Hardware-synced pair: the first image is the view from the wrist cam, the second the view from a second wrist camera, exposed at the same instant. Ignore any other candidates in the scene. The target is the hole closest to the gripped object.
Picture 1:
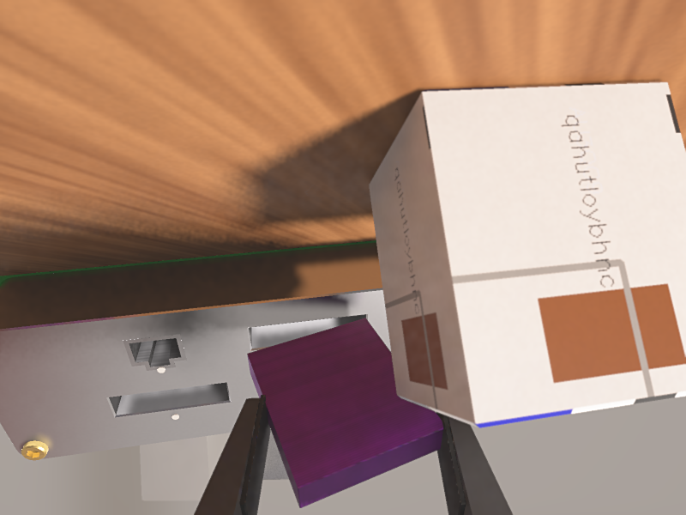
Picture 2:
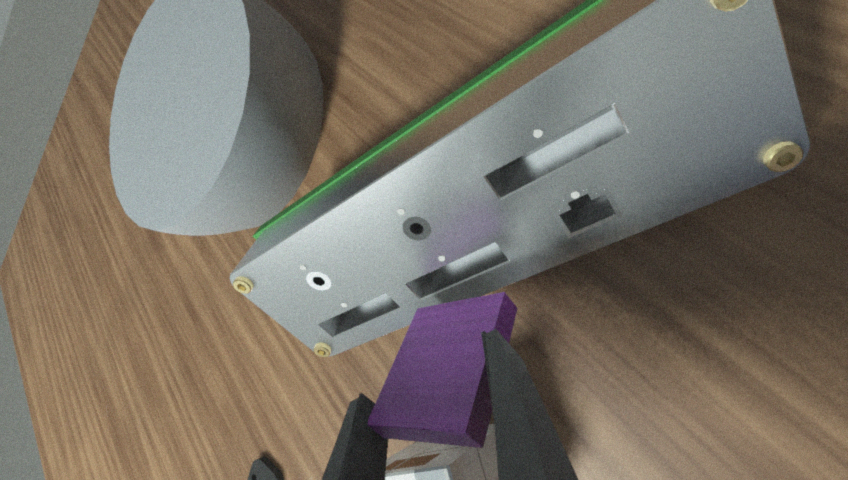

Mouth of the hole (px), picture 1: (309, 332)

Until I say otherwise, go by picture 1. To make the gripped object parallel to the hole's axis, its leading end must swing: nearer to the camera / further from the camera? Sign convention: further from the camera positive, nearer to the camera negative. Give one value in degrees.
1.1

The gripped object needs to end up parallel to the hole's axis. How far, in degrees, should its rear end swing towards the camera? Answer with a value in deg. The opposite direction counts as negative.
1.1

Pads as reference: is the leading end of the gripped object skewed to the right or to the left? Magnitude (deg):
Left, 24.1 deg
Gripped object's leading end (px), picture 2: (464, 307)
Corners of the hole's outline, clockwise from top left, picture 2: (406, 284), (495, 243), (508, 261), (420, 299)
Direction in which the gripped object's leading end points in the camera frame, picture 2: [0.34, -0.69, 0.64]
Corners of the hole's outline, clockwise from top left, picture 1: (248, 328), (366, 315), (366, 335), (251, 349)
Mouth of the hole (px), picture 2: (455, 273)
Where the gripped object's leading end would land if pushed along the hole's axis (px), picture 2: (466, 283)
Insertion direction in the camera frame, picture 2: [0.14, -0.61, 0.78]
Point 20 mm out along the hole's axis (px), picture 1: (317, 387)
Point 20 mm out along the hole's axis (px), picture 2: (448, 324)
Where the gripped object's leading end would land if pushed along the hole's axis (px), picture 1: (305, 318)
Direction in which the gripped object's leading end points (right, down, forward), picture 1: [-0.40, -0.49, 0.78]
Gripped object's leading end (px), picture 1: (309, 344)
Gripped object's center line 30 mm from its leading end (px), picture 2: (429, 407)

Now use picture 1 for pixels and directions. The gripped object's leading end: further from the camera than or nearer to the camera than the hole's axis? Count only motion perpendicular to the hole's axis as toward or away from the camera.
Nearer

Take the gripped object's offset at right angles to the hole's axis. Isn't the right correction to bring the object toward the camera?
No

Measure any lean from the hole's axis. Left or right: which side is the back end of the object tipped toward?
Right
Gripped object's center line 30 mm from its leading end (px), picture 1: (360, 438)

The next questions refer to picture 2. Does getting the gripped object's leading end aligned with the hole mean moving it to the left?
Yes

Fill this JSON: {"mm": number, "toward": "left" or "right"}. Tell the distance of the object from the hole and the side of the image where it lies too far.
{"mm": 3.6, "toward": "right"}
